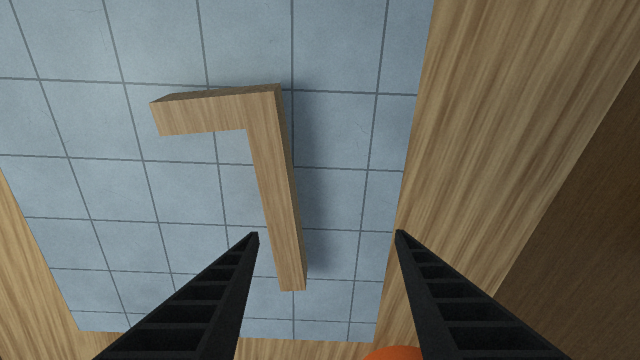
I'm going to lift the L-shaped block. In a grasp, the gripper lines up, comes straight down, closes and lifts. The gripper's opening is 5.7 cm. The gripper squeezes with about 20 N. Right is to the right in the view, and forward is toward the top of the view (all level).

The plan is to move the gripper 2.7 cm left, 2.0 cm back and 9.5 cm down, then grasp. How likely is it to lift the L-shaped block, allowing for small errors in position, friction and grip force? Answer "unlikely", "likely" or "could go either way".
likely
